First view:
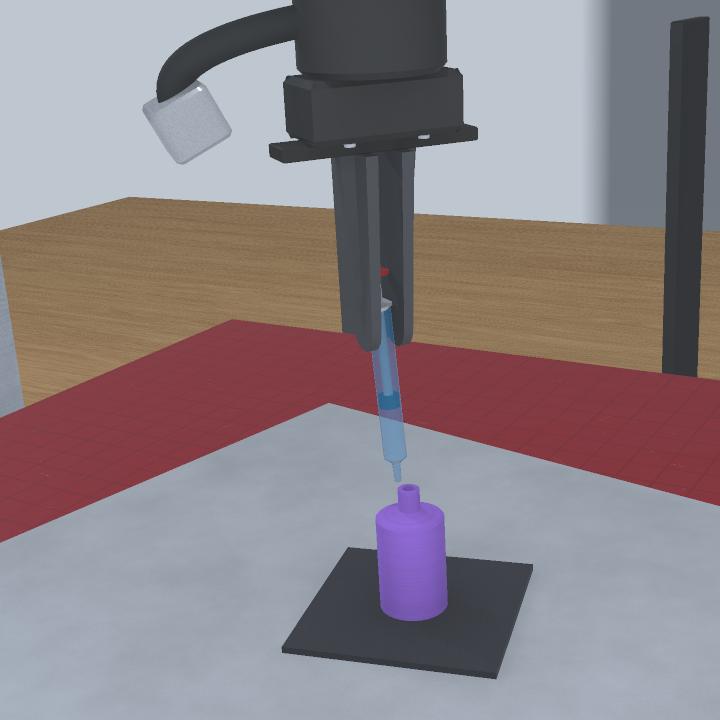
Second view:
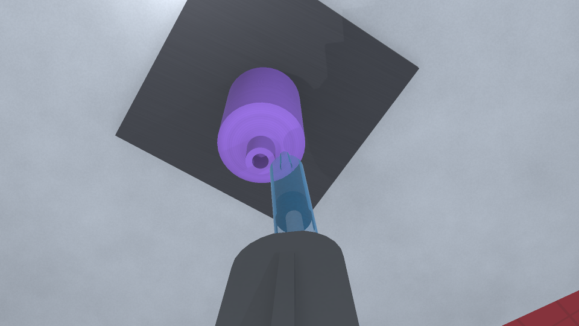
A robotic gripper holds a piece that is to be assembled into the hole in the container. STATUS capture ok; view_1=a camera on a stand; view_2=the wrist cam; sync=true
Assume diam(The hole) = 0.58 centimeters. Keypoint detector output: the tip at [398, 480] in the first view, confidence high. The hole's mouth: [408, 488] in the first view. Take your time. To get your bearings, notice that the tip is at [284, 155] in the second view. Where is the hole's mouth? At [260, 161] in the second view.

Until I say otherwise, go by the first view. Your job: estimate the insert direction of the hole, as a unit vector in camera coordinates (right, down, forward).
[0.06, 0.95, 0.31]
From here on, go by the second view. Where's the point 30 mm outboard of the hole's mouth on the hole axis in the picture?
[257, 205]
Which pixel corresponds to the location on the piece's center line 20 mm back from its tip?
[288, 180]
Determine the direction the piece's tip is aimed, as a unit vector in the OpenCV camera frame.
[-0.07, -0.39, 0.92]
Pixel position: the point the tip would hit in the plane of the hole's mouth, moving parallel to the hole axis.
[284, 154]
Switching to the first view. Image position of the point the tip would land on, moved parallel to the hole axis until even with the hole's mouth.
[398, 482]
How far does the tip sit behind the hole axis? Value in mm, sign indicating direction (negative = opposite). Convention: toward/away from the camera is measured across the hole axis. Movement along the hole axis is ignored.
7
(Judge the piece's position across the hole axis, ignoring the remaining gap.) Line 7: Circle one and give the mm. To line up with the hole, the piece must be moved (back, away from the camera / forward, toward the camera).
Forward, toward the camera, 7 mm
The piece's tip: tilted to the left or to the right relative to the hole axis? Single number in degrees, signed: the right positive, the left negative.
3
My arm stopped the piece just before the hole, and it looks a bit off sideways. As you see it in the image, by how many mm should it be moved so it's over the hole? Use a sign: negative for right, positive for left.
-5 mm
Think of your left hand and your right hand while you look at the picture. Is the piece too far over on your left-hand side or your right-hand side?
It's too far over on the left-hand side.
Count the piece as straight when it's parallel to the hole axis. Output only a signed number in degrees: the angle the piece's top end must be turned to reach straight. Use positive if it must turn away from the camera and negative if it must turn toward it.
-2
